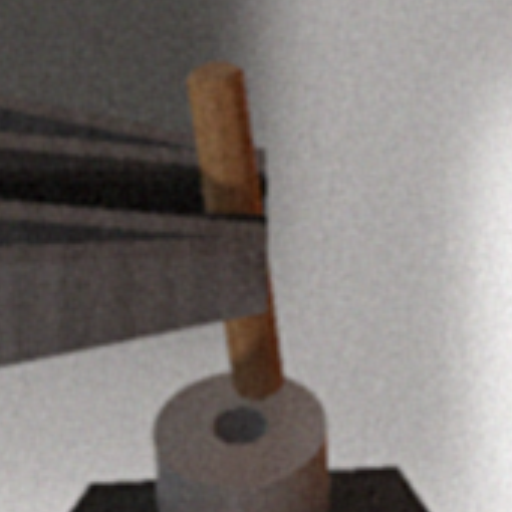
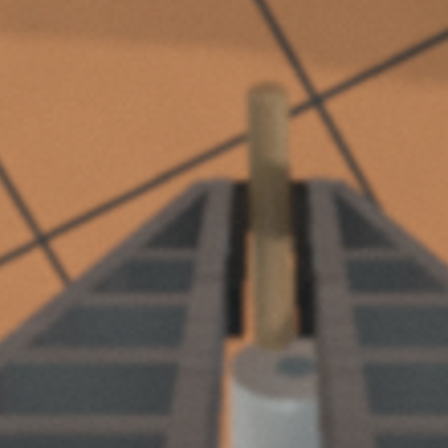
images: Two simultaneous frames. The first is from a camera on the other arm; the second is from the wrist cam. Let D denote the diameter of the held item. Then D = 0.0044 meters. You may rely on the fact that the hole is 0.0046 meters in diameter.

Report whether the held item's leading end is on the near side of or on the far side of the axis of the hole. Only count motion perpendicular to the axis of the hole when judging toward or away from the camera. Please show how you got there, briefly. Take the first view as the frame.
The first view: tip at [259, 387], hole at [240, 425]
The second view: tip at [273, 343], hole at [297, 366]
Let g be the gap along the axis, d the offset away from the first view's camera, and s the offset to the right in the first view
s ≈ 1.8 mm
In the first view it looks 2.9 mm out along the axis: 0.77 g + 0.63 d - 0.01 s = 2.9
In the second view it looks -2.5 mm across the axis (right is positive): -1.0 d - 0.05 s = -2.5
Solving: g = 1.8 mm, d = 2.4 mm
=> Far side
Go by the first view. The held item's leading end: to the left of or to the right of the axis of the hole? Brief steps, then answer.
Tip at [259, 387], hole at [240, 425]
Gap along the axis ≈ 1.7 mm
Pushed straight in, it lands at [260, 404]
Its miss has a component of 21.5 px right
Scale that way ≈ 12.16 px/mm
Offset = 21.5 / 12.16 = 1.8 mm
=> Right
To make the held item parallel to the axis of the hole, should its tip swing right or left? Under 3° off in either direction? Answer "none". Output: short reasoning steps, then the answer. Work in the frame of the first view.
Tip at [259, 387]
20 mm back along its center line: [229, 177]
If it were straight, that would be at [248, 177]
The difference has a component of 18.8 px left
At about 12.91 px/mm, that's 18.8 / 12.91 = 1.5 mm
Its back end leans asin(1.5 / 20) = 4° that way, so its tip points right
=> Left
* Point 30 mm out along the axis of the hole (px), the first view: [220, 97]
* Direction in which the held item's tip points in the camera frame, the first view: [0.10, 0.92, 0.37]
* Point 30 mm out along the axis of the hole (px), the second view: [295, 94]
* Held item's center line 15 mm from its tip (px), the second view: [270, 215]
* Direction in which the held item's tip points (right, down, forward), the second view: [0.02, 0.96, 0.28]
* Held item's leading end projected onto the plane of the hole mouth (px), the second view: [273, 359]
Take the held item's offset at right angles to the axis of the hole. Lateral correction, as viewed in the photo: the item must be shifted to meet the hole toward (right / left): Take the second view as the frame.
Right
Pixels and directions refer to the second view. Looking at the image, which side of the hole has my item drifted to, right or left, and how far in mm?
Left, 2.5 mm
